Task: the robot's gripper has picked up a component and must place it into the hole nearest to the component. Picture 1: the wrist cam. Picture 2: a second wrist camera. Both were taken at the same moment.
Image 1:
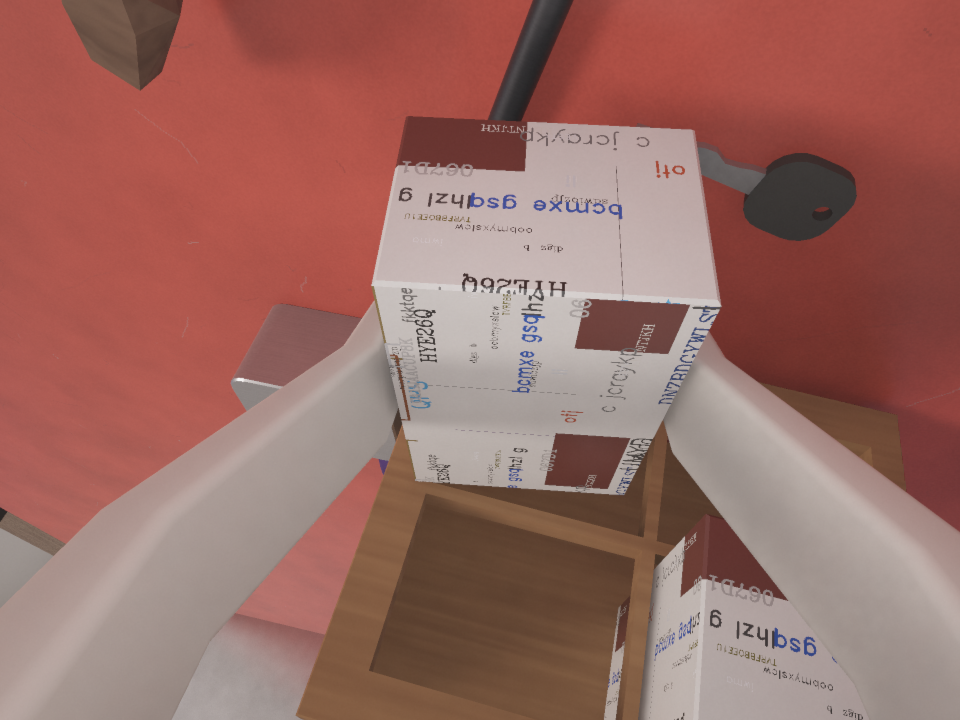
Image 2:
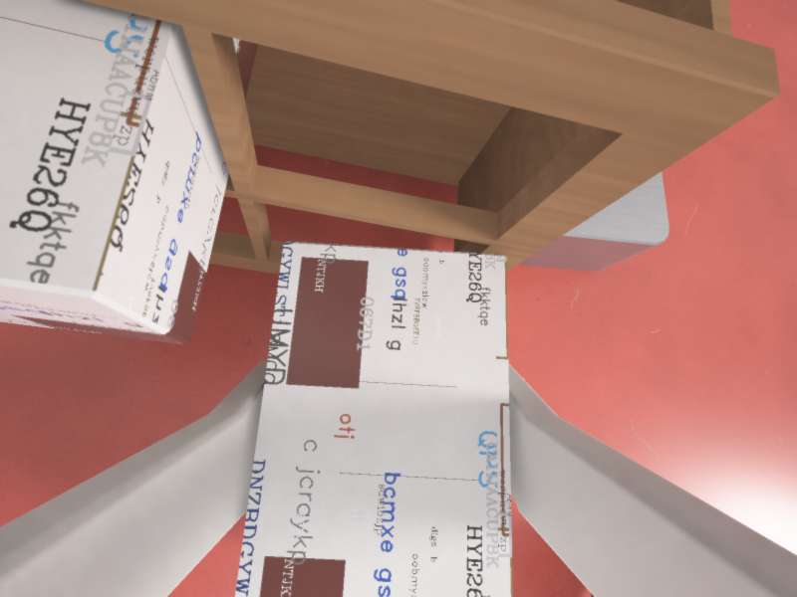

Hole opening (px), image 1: [550, 436]
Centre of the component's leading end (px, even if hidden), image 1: [521, 419]
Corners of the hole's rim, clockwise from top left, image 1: [471, 350], [660, 396], [643, 537], [429, 481]
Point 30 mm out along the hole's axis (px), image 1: [568, 379]
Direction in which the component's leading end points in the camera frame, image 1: [0.00, 0.53, 0.85]
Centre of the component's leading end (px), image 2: [393, 274]
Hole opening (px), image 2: [365, 254]
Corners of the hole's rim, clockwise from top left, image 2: [253, 201], [490, 245], [438, 288], [267, 261]
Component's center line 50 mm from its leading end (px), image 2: [382, 460]
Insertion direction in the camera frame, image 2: [0.10, -0.96, 0.25]
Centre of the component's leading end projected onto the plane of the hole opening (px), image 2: [395, 260]
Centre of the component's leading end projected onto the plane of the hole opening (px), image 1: [520, 426]
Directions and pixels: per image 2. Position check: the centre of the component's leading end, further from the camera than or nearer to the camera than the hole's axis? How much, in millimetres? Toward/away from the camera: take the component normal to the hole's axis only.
Further, 1.8 mm
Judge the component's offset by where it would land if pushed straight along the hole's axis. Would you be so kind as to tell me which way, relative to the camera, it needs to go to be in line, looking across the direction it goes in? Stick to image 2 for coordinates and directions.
Toward the camera
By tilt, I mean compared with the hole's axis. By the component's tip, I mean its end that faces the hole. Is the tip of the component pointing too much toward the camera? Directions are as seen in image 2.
No
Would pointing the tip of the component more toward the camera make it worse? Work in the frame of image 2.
No
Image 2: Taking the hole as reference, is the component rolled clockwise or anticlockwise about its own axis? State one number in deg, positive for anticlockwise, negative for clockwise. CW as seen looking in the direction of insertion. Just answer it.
10
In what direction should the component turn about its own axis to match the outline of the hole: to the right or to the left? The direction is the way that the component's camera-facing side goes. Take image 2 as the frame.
Right
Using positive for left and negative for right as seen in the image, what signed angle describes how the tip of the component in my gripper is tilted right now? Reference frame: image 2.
3°
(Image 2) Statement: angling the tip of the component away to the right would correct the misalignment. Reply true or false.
true
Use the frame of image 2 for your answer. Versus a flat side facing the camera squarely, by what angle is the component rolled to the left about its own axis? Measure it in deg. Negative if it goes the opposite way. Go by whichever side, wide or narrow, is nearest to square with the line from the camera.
0
